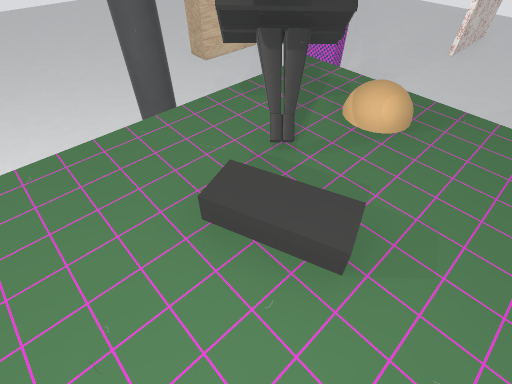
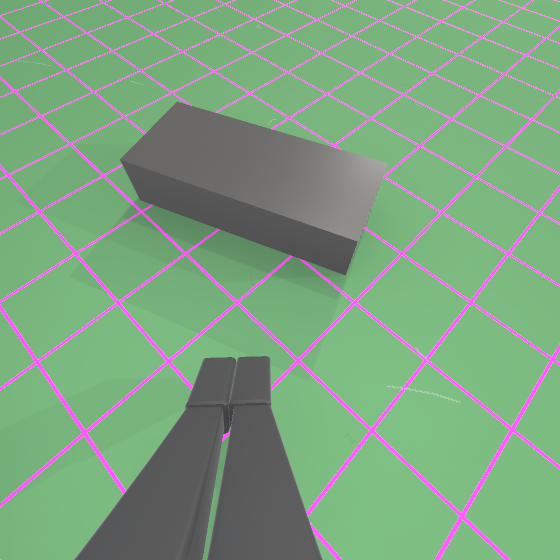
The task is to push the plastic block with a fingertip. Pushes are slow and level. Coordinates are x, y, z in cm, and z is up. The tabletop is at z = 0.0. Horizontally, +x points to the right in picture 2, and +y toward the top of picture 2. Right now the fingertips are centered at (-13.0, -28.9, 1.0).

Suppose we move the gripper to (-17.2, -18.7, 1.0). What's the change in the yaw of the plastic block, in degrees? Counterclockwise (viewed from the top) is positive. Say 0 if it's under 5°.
-28

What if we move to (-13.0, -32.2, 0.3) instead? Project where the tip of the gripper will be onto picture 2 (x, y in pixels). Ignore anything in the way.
(232, 506)
